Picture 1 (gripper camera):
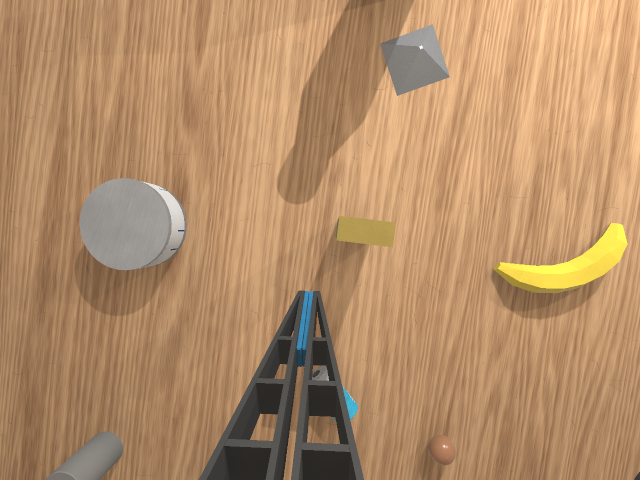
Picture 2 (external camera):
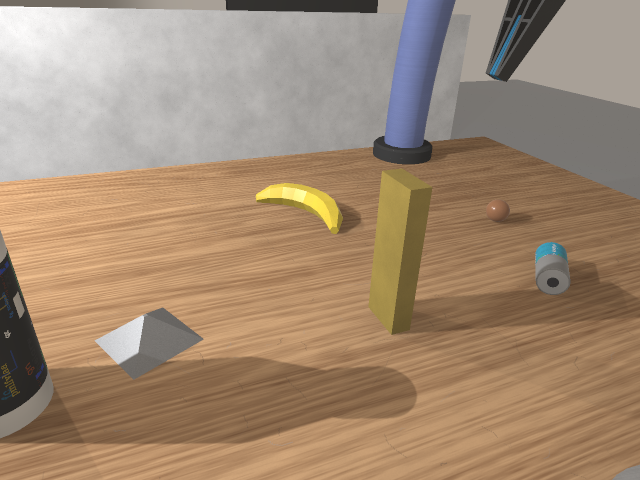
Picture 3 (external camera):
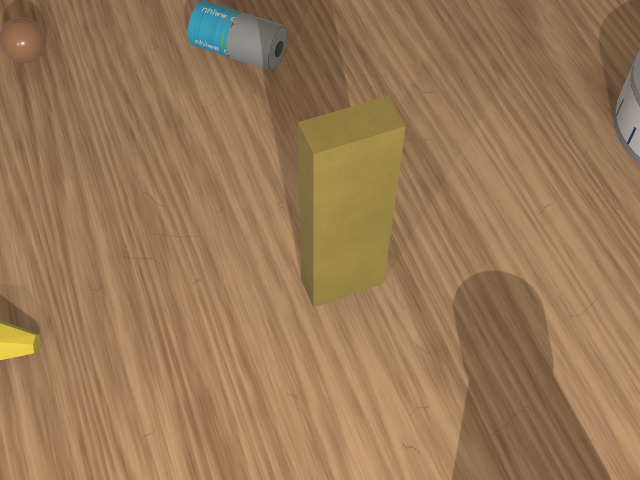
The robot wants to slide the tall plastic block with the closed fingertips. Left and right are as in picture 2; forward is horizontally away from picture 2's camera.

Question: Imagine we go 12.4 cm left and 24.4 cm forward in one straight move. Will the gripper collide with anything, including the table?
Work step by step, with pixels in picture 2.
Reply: Path of the gripper's tip: (496, 77) to (295, 34)
Height above the table: 18.1 cm to 18.1 cm
Nothing is in the way.
Answer: No
